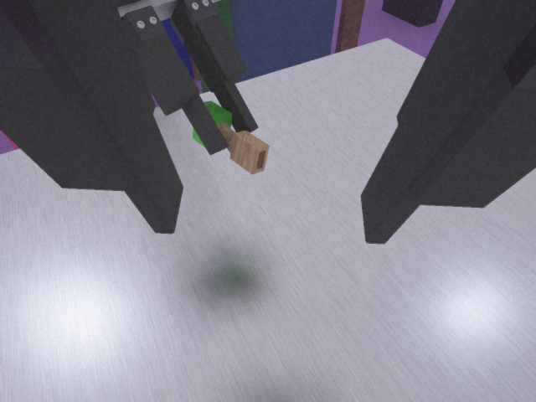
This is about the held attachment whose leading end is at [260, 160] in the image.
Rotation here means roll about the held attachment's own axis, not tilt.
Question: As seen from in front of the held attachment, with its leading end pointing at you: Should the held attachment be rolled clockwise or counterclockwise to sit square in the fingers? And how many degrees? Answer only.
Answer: counterclockwise, 18°
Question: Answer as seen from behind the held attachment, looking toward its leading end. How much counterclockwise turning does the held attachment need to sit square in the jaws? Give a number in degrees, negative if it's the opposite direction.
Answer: -18
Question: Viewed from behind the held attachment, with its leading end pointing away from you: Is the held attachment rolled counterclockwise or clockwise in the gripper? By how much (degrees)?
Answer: counterclockwise, 18°
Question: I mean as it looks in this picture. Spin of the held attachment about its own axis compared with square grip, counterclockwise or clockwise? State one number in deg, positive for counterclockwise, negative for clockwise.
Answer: -18
